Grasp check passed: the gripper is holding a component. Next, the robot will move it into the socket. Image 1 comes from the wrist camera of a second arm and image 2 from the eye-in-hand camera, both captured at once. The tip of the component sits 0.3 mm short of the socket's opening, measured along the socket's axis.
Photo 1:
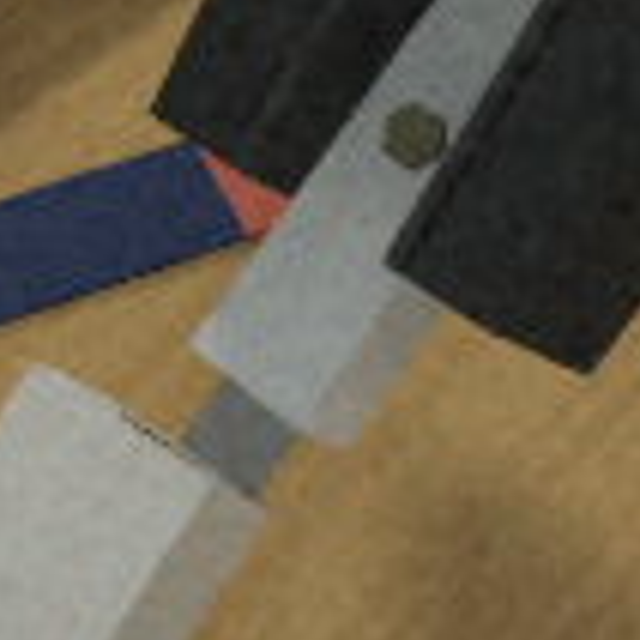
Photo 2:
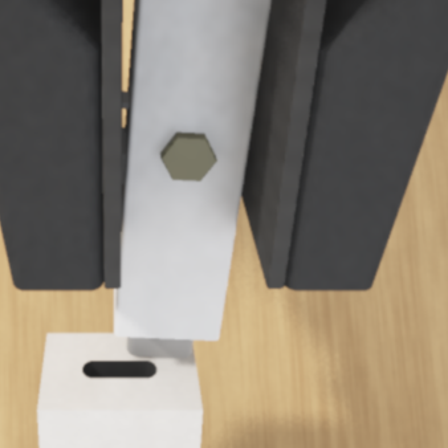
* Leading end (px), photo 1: (215, 470)
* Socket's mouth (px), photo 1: (154, 436)
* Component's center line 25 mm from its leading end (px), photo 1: (449, 143)
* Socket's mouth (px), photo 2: (119, 369)
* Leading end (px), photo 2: (158, 351)
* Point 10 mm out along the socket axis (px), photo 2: (119, 282)
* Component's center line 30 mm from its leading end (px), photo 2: (190, 61)
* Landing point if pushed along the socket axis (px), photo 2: (158, 353)
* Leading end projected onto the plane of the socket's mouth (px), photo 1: (212, 474)
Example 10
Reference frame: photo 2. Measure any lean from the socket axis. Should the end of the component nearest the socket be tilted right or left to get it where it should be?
right
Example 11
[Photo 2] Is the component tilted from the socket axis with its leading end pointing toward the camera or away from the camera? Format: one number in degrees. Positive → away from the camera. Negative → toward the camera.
+1
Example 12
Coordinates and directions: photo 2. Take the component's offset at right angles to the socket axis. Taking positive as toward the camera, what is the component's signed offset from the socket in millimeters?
-2.2 mm
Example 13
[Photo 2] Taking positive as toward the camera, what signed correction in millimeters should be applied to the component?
+2.2 mm
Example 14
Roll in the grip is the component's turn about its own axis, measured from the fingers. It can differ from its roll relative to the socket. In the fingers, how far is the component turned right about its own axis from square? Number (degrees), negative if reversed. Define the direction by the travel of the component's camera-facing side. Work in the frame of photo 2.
0
